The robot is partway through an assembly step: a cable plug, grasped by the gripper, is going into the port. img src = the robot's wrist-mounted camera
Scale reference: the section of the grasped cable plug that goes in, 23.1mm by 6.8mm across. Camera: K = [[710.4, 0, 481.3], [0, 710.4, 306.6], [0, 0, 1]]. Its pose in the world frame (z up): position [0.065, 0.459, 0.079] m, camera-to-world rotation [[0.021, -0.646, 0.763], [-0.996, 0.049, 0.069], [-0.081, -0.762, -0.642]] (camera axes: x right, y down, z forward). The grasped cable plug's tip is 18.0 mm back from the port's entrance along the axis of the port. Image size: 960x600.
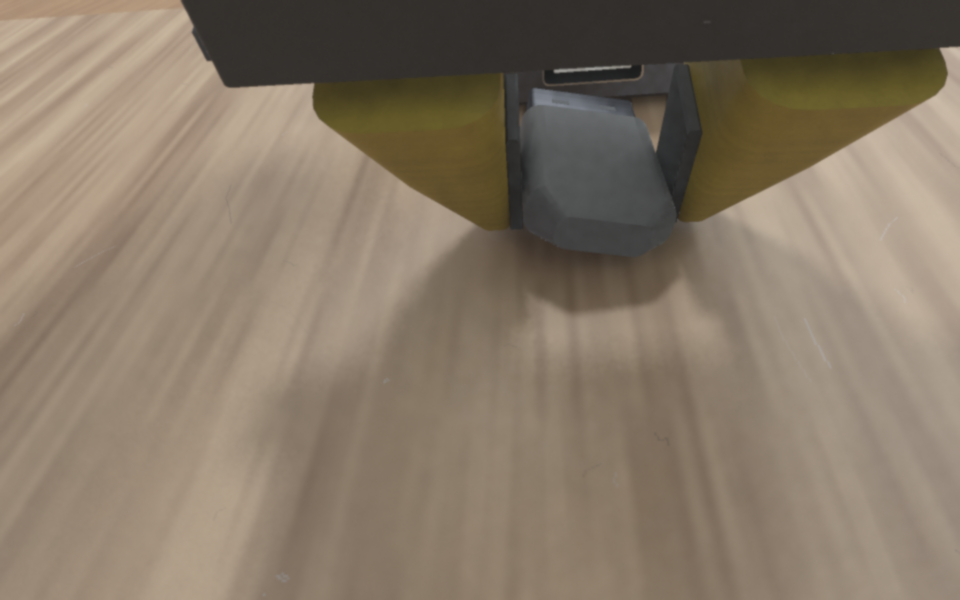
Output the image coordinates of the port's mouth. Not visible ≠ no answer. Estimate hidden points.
(592, 67)
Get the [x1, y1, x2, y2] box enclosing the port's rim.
[543, 48, 643, 85]
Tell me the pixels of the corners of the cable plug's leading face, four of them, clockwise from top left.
(530, 87), (632, 100), (624, 128), (525, 115)
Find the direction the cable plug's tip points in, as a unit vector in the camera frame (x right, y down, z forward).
[0.02, -0.65, 0.76]
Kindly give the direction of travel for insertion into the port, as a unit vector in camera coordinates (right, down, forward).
[0.02, -0.65, 0.76]
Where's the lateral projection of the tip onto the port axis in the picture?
(600, 98)
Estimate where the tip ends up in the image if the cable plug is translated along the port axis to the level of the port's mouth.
(572, 76)
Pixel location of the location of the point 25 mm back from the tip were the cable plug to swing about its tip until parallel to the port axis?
(588, 163)
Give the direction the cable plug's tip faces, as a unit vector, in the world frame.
[1.00, 0.00, 0.00]
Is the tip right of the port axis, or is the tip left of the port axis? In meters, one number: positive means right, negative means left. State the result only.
-0.0053
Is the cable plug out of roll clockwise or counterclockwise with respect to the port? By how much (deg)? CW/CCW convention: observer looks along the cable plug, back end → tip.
12° clockwise
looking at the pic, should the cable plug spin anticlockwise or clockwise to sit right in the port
anticlockwise
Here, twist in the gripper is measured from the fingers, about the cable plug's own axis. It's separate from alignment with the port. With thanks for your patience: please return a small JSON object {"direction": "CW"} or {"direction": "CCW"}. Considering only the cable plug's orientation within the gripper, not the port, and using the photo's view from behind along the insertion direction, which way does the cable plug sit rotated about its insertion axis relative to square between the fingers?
{"direction": "CW"}
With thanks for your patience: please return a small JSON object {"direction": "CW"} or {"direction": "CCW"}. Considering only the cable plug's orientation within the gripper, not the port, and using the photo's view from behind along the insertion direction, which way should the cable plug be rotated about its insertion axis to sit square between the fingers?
{"direction": "CCW"}
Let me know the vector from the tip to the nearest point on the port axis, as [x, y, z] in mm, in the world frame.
[0.0, -4.9, 2.0]
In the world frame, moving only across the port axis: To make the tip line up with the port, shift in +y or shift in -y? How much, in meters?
0.0049 m -y
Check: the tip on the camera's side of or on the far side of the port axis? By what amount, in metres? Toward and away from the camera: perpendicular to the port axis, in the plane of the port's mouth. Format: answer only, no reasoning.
0.0009 m to the far side
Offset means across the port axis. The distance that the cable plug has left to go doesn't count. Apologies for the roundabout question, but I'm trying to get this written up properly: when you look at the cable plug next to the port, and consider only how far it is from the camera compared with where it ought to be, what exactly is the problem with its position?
It's too far from the camera
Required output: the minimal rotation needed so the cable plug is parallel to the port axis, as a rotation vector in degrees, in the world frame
[0, 0, 0]
